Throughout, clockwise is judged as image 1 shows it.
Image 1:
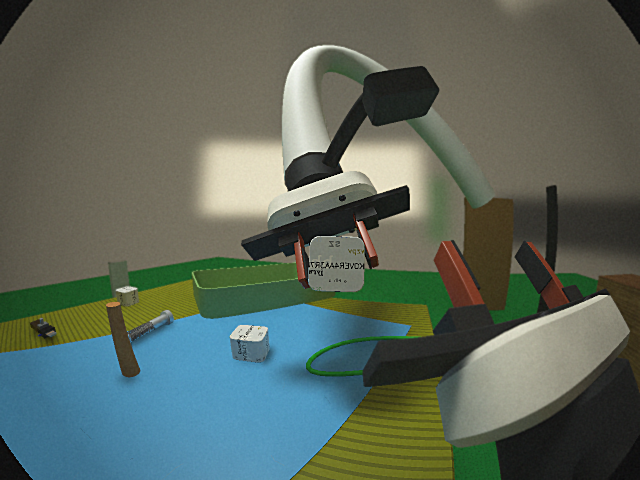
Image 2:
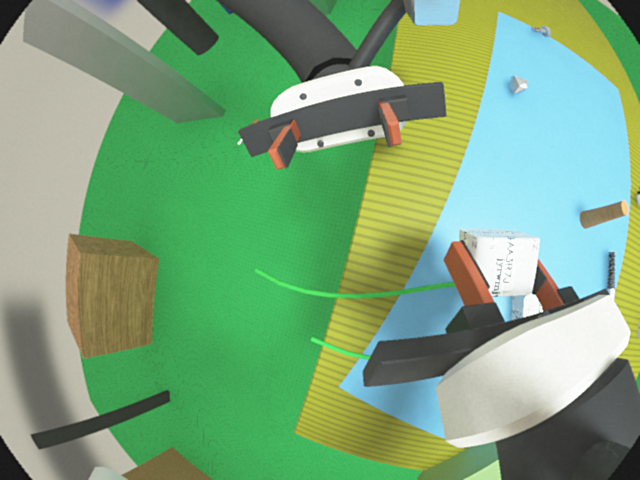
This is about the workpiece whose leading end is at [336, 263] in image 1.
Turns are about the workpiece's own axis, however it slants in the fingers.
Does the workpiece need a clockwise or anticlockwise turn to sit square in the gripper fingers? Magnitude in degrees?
anticlockwise, 18.8 degrees
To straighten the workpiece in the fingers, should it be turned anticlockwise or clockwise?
anticlockwise
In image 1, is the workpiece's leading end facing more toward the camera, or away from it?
toward
